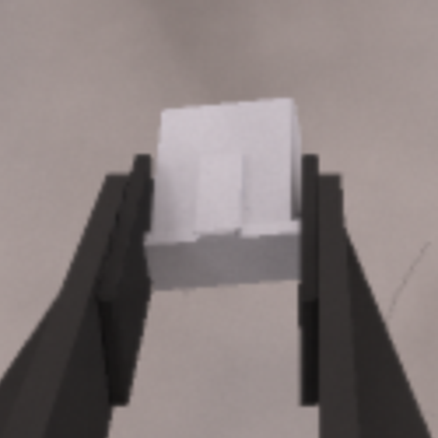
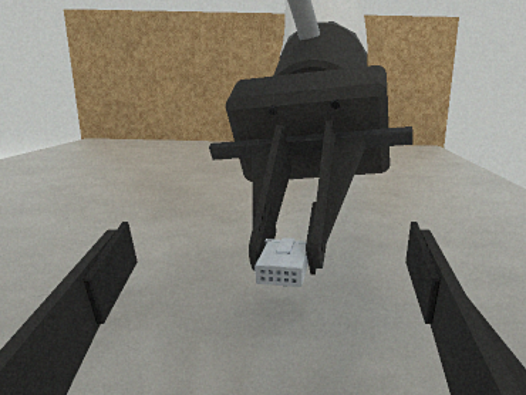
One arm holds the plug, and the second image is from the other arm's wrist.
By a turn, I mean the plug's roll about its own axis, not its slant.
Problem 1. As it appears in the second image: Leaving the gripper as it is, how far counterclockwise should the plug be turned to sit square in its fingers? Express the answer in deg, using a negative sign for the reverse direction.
6.7
